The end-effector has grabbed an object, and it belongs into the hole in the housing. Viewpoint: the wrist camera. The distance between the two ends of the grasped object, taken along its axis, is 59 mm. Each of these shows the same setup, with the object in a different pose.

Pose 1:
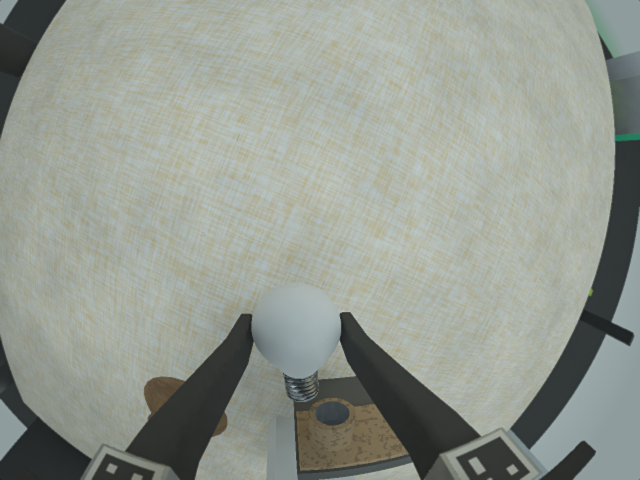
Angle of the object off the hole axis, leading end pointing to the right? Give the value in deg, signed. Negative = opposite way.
2
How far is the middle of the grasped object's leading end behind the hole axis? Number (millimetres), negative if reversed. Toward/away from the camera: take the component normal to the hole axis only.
5.5
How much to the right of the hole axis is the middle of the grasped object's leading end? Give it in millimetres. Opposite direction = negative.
-15.2
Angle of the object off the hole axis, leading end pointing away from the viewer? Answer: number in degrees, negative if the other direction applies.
0
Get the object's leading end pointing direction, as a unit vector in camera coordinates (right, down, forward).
[0.03, 0.99, 0.16]

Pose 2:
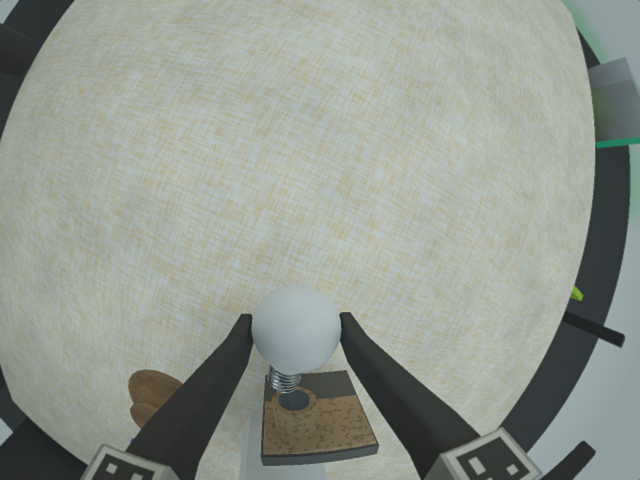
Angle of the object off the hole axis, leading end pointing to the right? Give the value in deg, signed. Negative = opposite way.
-11
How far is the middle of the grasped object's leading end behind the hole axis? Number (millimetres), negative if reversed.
2.0
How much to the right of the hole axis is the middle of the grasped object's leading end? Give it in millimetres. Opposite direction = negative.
-5.4
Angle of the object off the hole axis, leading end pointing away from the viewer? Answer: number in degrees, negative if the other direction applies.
14
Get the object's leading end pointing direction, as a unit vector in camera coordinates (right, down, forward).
[-0.24, 0.92, 0.32]

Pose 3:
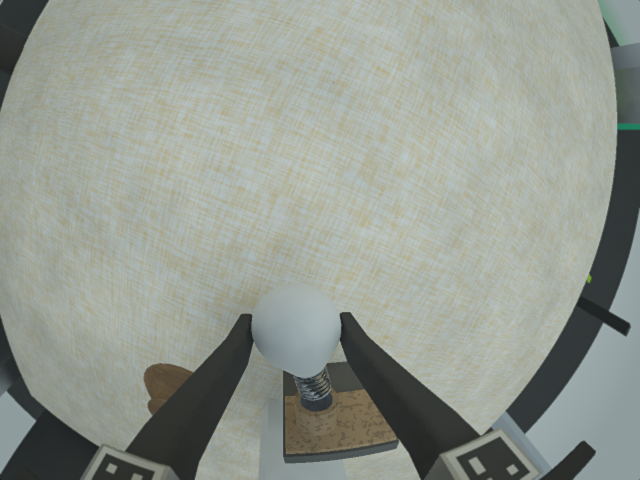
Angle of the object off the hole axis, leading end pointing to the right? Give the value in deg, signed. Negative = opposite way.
11
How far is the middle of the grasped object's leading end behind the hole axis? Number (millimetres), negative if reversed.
-1.8
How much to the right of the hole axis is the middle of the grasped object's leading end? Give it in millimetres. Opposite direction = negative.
-0.3
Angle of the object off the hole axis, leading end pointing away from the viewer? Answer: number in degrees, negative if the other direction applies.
-3
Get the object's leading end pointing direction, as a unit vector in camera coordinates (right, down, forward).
[0.20, 0.96, 0.19]
